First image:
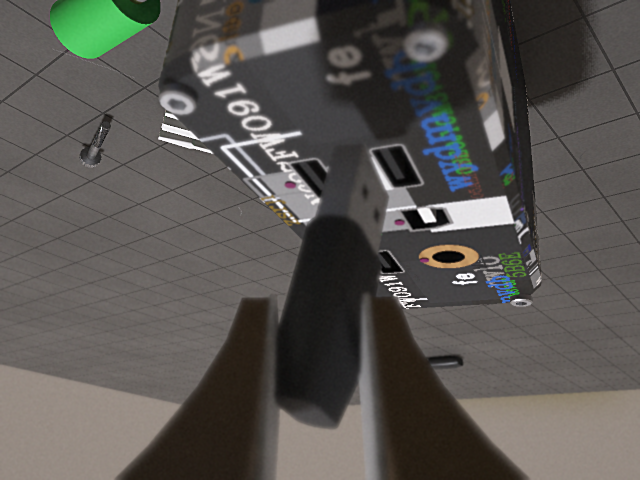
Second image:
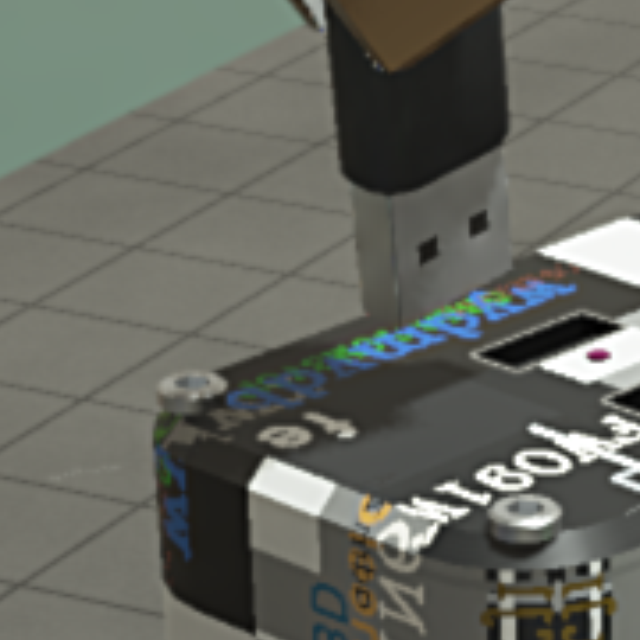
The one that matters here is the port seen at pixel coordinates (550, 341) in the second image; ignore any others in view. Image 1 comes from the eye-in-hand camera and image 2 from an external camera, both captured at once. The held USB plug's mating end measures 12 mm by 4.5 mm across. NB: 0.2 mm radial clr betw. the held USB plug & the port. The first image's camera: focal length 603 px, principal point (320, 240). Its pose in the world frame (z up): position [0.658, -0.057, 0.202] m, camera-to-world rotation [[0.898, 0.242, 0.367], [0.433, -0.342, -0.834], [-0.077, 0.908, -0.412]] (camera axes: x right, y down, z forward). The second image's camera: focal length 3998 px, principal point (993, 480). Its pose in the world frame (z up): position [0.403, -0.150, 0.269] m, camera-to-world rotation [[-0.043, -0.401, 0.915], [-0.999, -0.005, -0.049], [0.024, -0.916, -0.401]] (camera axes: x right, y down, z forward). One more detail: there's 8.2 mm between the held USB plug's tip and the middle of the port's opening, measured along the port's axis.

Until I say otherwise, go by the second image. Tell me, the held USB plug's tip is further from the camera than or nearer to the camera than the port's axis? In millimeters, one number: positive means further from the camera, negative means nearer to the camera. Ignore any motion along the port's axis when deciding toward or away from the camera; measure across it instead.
-9.7
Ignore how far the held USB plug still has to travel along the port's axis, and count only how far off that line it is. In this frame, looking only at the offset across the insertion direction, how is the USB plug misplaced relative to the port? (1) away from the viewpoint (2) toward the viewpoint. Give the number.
2
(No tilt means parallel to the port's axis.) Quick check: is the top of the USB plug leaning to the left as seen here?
Yes.
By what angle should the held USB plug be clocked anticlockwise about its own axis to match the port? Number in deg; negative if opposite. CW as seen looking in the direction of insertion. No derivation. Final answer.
+1
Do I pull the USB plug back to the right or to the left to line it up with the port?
right
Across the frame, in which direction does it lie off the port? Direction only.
left
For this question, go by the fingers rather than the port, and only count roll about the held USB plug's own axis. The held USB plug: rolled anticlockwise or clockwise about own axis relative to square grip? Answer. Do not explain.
Anticlockwise
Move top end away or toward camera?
away
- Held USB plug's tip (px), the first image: (363, 171)
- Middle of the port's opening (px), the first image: (397, 167)
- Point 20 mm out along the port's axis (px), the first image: (394, 282)
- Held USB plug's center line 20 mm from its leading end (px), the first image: (333, 297)
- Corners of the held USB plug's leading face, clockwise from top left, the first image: (334, 144), (365, 142), (389, 196), (361, 197)
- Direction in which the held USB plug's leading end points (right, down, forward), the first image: [0.22, -0.84, 0.49]
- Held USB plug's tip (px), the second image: (438, 291)
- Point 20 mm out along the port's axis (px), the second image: (545, 103)
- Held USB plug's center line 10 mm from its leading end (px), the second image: (428, 178)
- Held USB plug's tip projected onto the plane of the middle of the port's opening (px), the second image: (441, 390)
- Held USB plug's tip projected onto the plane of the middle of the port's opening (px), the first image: (365, 123)
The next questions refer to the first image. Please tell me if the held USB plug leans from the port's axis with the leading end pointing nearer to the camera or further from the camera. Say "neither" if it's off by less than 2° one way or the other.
Further
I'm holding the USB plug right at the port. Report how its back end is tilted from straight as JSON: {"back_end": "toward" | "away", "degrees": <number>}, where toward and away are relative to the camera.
{"back_end": "toward", "degrees": 7}
